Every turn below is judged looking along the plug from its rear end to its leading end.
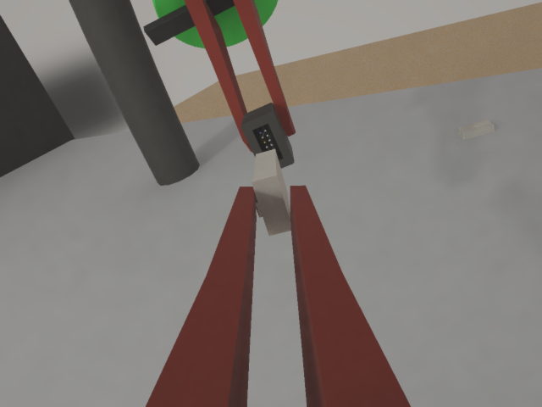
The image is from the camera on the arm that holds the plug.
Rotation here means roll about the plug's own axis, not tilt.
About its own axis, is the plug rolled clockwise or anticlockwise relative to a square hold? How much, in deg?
anticlockwise, 14.6°

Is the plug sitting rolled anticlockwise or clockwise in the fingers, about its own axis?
anticlockwise

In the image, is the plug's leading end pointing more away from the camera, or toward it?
away
